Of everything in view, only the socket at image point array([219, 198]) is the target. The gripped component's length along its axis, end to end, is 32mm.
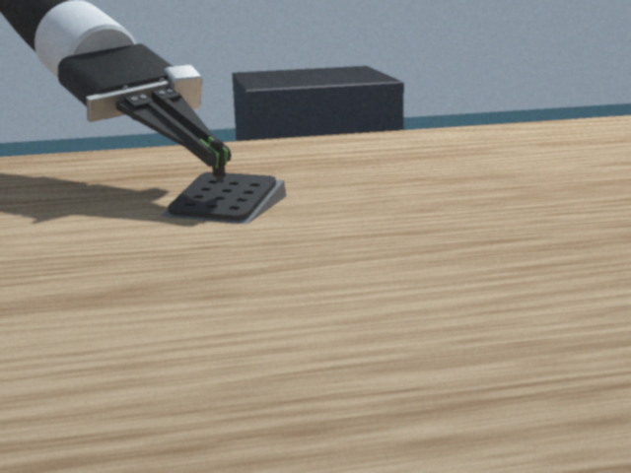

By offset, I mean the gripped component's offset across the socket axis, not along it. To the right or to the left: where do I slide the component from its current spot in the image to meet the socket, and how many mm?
To the left, 2 mm
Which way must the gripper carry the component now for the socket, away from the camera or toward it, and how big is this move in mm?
Toward the camera, 7 mm.
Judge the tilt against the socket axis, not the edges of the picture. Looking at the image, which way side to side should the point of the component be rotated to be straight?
Right
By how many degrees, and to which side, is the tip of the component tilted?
4° to the left
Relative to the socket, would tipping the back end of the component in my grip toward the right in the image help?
No
